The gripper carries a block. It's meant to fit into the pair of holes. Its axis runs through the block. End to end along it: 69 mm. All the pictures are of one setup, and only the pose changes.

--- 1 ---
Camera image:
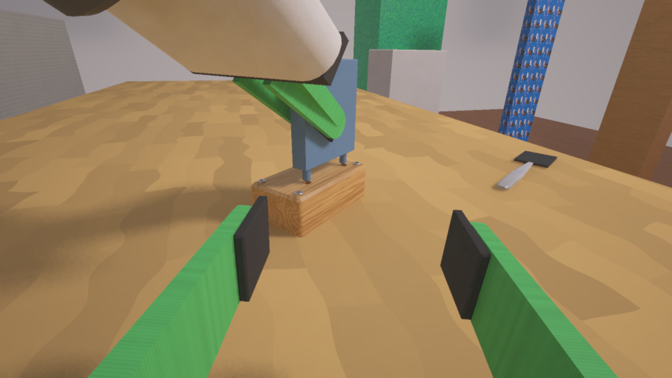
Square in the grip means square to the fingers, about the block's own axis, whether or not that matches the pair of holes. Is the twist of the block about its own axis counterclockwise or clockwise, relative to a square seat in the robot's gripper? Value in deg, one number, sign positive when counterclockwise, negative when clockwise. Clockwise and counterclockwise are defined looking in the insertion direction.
0

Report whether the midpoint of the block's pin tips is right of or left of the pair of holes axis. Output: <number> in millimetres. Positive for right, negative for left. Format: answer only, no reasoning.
0.0

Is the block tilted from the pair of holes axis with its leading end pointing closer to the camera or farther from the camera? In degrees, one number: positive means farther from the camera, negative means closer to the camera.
0

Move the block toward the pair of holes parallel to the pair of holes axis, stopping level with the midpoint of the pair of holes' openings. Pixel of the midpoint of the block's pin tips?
(326, 173)

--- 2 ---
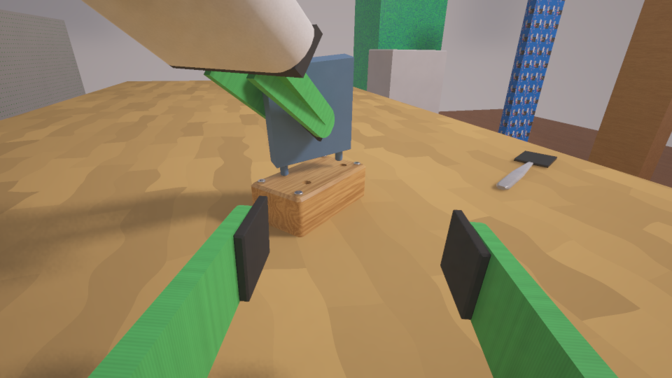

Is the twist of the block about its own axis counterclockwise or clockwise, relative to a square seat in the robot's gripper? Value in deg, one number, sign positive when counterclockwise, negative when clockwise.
-26

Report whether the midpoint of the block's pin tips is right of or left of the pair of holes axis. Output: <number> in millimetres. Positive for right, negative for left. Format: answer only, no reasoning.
-9.0

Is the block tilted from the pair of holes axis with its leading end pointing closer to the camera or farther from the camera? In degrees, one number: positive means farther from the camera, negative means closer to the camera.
10

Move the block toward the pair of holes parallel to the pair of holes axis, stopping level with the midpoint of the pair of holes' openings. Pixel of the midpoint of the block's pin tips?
(312, 170)

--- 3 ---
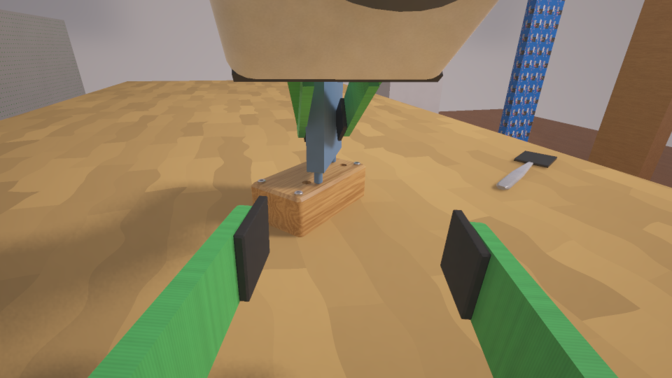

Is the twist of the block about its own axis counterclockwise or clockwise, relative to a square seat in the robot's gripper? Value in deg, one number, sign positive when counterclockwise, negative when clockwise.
-22

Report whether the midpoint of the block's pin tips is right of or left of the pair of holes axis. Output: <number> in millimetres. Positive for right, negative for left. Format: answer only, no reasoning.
-0.1

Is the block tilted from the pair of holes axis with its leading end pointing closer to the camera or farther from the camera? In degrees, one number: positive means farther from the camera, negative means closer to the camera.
0

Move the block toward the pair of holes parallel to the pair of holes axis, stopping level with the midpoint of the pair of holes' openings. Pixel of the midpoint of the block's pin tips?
(326, 173)

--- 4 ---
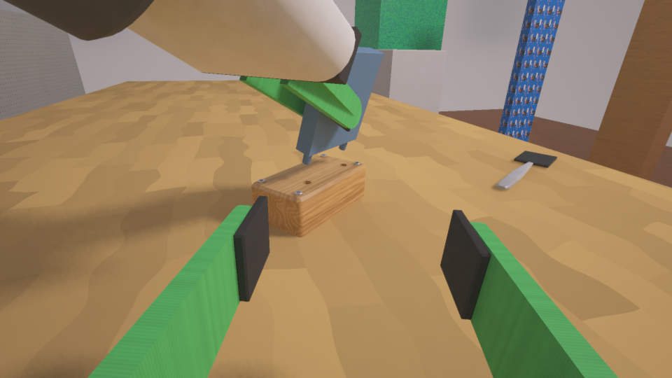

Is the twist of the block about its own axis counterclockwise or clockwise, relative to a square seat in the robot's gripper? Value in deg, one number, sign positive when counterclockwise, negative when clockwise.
0

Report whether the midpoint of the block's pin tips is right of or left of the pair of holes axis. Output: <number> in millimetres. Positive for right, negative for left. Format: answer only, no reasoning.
-0.6

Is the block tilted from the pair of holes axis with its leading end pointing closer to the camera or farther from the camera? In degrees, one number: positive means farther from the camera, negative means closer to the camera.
9

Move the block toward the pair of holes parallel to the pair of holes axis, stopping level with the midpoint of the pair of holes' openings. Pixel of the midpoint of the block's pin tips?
(325, 170)

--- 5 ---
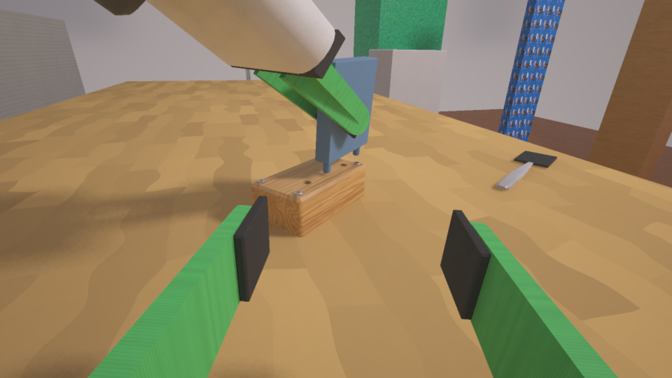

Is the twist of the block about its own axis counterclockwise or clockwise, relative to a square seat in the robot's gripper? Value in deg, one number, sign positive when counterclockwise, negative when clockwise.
18

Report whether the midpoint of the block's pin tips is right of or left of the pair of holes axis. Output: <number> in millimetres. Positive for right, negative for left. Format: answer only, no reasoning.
11.1

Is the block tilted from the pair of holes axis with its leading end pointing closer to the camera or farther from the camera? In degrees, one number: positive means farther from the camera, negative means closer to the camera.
4

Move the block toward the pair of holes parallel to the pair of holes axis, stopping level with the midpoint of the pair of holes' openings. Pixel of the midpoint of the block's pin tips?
(342, 165)

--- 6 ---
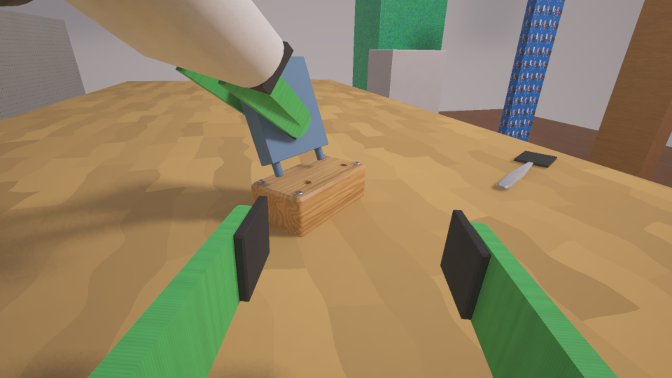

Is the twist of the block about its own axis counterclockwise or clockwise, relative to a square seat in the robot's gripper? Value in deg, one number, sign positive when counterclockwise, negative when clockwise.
0

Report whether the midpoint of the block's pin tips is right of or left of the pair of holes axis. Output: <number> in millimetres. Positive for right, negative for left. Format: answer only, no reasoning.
-15.7

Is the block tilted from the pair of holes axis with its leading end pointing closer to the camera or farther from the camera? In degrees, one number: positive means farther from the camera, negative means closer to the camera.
-14

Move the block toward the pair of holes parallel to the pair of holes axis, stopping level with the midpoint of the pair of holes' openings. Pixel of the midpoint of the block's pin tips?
(302, 175)
